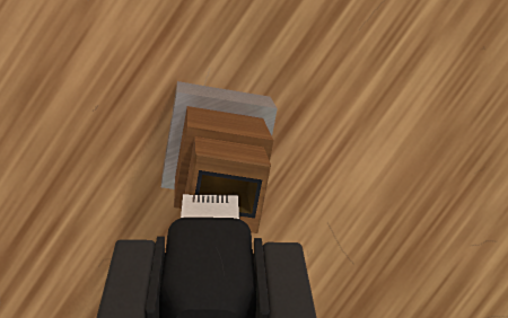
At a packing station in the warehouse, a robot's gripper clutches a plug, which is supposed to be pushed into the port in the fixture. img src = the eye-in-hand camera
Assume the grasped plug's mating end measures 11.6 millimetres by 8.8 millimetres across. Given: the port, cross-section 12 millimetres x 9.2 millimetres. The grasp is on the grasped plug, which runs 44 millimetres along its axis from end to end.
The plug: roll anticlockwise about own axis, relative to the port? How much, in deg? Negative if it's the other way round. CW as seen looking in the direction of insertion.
9
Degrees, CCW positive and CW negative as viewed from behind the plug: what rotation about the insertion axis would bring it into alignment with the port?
-9°
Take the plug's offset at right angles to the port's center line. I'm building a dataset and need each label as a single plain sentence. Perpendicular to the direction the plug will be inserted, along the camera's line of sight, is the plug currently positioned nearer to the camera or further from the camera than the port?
It is positioned further from the camera.
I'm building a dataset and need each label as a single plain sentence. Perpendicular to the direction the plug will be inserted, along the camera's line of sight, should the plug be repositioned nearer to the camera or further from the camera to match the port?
It should be repositioned nearer to the camera.
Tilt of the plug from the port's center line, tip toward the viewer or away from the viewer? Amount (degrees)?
7° toward
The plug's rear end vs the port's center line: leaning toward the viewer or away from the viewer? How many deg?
7° away
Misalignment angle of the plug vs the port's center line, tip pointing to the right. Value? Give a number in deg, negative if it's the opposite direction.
4
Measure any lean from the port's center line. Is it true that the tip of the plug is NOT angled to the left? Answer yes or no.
yes
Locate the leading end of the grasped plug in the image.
(210, 208)
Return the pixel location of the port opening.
(227, 194)
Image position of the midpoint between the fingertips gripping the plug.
(208, 270)
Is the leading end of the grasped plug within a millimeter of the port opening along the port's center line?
Yes
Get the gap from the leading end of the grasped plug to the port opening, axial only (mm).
0.9
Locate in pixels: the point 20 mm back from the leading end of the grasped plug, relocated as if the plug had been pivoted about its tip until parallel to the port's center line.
(213, 242)
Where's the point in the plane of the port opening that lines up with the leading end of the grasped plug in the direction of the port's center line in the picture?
(210, 207)
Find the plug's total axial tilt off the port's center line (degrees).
8
